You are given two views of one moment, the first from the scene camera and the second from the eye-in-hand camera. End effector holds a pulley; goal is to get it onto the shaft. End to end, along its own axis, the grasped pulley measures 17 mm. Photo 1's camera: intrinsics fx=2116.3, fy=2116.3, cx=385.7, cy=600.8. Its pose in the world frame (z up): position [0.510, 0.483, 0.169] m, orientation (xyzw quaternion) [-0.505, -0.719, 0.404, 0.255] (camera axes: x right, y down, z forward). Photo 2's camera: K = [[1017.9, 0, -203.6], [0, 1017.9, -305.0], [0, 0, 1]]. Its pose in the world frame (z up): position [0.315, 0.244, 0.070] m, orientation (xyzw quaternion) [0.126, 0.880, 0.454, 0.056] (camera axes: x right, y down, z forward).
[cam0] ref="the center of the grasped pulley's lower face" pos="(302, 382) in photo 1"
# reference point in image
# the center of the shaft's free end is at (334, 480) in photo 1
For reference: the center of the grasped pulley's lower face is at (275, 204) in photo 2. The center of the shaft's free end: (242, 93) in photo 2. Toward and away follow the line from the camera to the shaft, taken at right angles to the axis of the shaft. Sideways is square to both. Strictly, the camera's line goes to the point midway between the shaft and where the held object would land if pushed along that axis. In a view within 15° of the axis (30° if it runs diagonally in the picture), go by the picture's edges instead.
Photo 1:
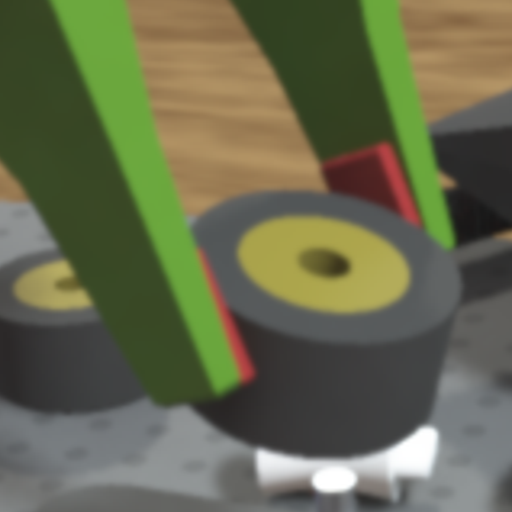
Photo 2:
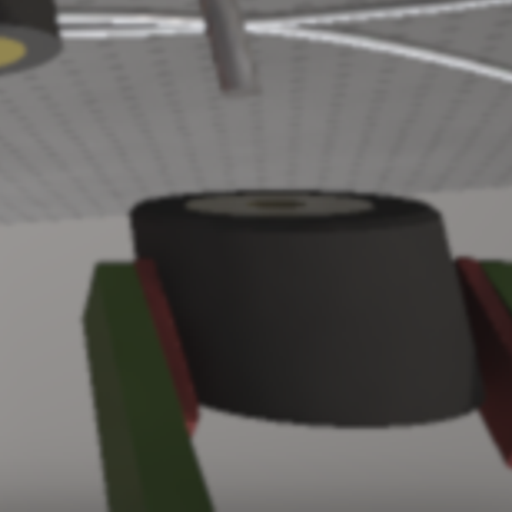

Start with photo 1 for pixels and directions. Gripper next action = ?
Swing the pulley's tail end 12.1° left and 8.5° farther from the camera, pivoting on its leading end. Shift the pulley 3.2 mm right and 1.5 mm closer to the camera. Then guide it straight on.
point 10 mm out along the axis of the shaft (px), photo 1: (329, 409)
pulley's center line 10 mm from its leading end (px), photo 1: (314, 315)
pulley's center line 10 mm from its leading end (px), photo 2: (294, 303)
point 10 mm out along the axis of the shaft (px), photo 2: (264, 179)
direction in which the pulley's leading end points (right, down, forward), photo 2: [-0.04, -0.93, 0.36]
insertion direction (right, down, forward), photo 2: [-0.02, -0.81, 0.58]
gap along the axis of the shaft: 13.2 mm
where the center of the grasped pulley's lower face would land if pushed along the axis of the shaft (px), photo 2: (244, 86)
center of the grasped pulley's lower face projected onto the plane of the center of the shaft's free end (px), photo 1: (308, 475)
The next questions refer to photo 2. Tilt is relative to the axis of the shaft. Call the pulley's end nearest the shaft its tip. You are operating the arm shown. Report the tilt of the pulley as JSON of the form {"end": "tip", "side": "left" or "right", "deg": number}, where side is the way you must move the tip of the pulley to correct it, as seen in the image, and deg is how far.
{"end": "tip", "side": "left", "deg": 4.3}
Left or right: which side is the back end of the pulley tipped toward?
Left
